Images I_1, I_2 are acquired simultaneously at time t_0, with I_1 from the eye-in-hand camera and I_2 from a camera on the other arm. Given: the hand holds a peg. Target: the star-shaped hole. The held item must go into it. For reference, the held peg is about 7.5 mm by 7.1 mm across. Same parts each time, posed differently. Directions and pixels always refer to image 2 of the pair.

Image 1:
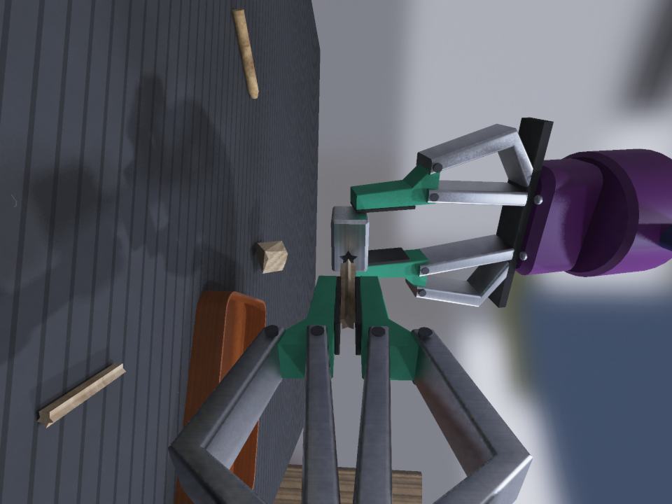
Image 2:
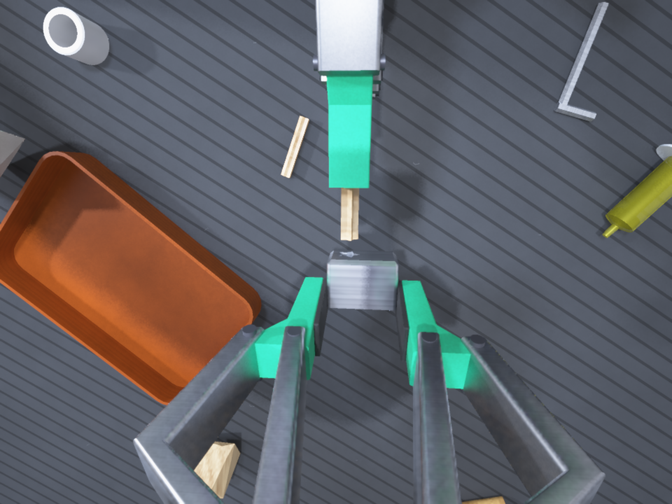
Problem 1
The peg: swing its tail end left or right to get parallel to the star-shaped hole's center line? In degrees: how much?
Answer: 0°

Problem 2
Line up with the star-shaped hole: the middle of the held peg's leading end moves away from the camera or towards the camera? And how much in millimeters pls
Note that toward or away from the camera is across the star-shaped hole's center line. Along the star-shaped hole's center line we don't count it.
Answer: 0.0 mm

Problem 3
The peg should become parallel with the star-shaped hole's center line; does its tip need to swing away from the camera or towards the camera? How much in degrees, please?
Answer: 0°
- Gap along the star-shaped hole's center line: 6.9 mm

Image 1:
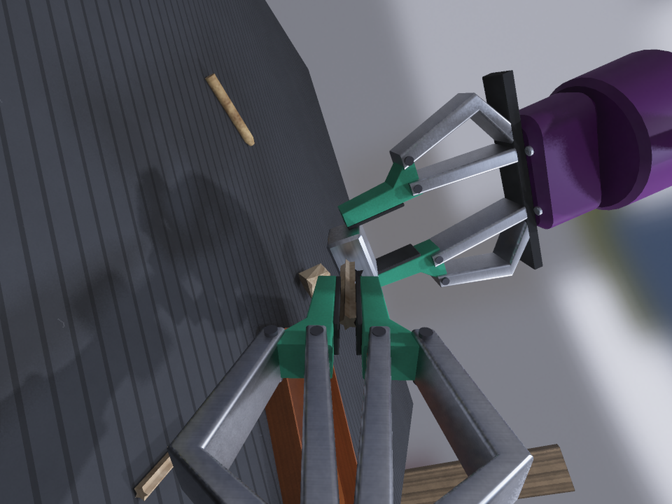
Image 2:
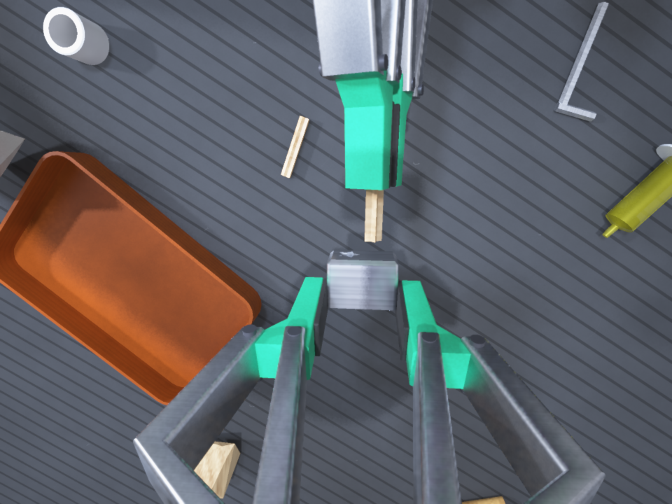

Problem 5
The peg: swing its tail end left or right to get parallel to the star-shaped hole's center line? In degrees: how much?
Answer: 0°

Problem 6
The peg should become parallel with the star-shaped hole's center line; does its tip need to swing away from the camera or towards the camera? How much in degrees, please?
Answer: 0°
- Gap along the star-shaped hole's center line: 6.4 mm
